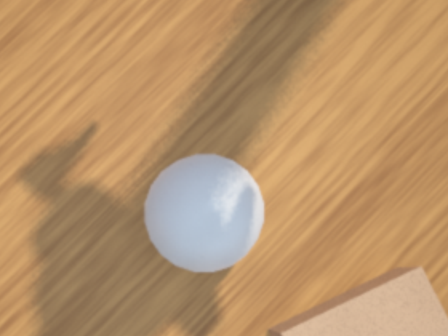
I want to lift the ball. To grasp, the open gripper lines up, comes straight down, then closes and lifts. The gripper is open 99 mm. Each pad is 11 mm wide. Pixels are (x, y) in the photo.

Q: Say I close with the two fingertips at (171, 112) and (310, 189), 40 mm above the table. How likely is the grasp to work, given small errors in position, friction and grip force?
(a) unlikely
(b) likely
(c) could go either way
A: a
